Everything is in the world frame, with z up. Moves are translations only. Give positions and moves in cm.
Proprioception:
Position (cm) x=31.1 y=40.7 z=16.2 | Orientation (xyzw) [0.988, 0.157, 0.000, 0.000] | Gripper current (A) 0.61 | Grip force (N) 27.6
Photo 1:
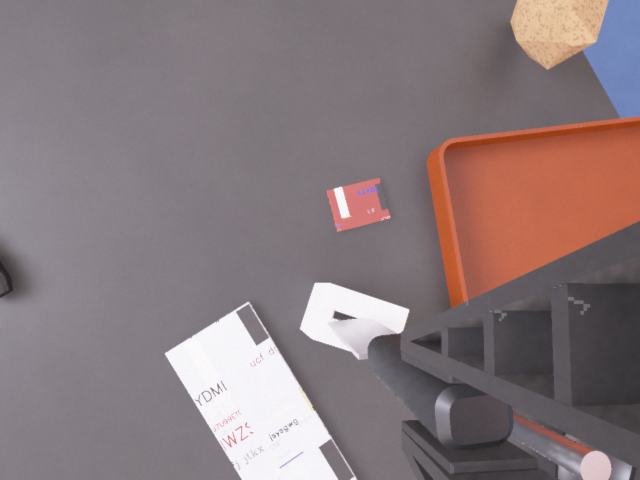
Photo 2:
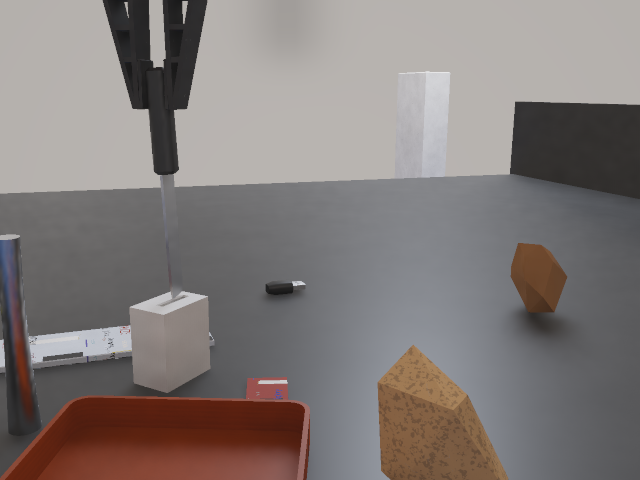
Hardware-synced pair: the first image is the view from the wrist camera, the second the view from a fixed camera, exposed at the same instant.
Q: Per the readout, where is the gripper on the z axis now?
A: 16.2

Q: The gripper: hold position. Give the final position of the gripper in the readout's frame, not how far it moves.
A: x=31.1 y=40.7 z=16.2
